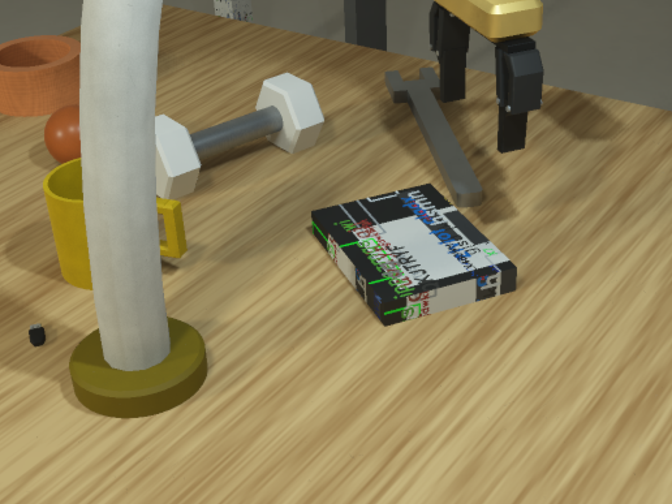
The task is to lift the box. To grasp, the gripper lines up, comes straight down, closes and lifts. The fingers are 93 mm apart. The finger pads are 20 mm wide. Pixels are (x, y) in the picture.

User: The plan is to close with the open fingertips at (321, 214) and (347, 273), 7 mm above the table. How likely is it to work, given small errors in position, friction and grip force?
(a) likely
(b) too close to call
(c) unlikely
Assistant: c
